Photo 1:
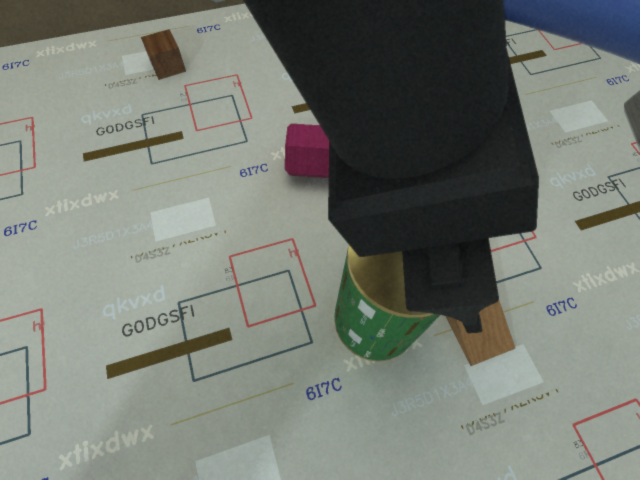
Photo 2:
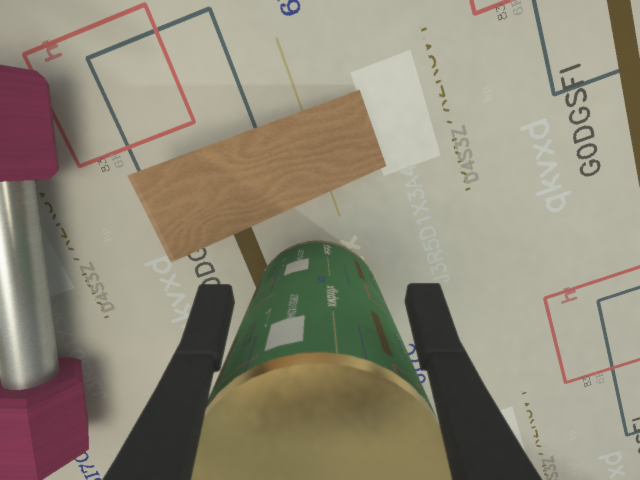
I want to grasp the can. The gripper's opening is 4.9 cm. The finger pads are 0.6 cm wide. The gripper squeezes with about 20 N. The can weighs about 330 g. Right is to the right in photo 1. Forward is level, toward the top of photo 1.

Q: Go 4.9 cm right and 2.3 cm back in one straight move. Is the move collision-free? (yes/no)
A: yes
